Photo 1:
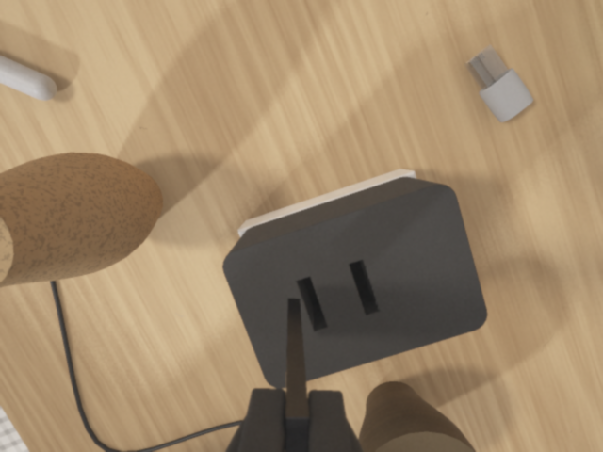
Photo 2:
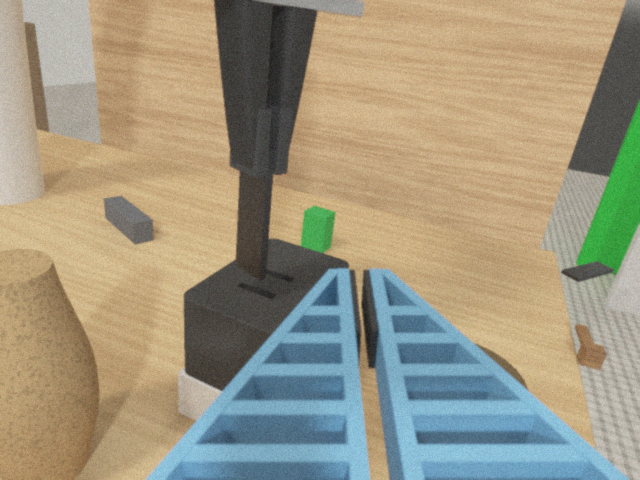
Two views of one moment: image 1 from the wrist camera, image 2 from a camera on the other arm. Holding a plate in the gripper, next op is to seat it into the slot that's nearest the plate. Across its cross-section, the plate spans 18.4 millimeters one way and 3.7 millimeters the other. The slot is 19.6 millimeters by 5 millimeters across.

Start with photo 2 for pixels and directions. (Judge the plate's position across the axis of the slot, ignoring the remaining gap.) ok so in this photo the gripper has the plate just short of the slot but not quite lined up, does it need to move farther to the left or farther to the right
farther to the right
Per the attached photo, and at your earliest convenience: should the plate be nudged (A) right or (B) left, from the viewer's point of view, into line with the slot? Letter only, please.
A
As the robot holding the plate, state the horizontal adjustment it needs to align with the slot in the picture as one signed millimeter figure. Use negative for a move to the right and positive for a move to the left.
-4 mm
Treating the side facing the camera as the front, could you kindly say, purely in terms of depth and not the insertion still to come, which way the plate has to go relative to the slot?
Toward the back
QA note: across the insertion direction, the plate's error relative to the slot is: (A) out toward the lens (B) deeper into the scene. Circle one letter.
A
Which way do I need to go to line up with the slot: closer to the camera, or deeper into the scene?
Deeper into the scene.
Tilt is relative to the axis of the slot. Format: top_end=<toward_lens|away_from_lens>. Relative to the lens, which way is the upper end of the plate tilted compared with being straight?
top_end=away_from_lens
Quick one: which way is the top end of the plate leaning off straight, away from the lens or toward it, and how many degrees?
Away from the lens, 3°
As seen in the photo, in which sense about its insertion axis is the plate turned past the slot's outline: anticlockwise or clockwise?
clockwise
